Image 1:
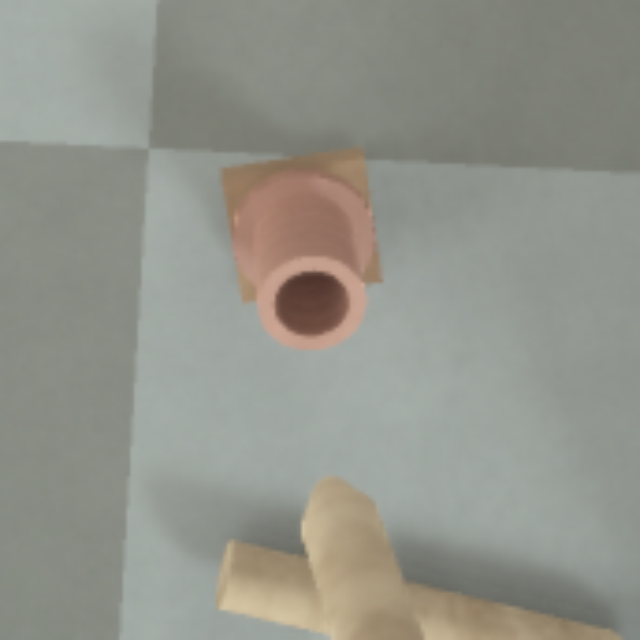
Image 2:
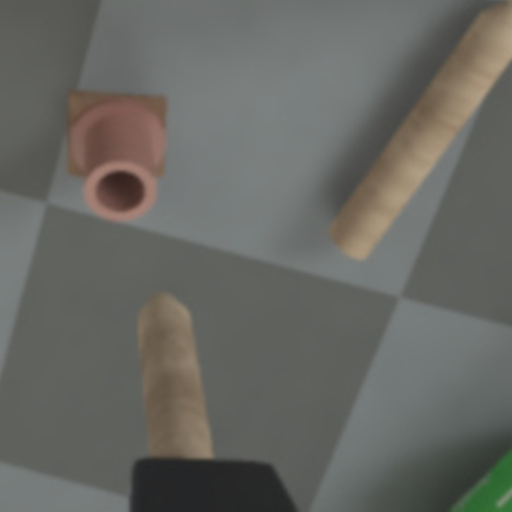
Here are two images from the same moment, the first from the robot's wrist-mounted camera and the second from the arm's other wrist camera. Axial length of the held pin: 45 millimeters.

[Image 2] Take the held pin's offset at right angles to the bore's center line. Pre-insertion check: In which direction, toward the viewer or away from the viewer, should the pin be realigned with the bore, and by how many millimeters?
Toward the viewer, 1.0 mm
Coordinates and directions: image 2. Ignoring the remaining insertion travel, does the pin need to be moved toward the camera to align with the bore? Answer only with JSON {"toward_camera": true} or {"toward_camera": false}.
{"toward_camera": true}
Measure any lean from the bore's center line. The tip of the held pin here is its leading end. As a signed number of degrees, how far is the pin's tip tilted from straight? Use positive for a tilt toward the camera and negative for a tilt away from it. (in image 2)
-8°
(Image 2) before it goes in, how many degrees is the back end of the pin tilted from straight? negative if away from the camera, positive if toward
+8°
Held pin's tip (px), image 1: (329, 491)
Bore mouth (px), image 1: (312, 303)
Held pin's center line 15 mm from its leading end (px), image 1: (373, 624)
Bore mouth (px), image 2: (120, 191)
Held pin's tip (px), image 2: (161, 302)
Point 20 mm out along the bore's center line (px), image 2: (125, 298)
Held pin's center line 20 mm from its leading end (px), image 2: (176, 419)
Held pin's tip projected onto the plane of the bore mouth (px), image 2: (151, 195)
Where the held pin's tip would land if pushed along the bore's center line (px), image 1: (311, 344)
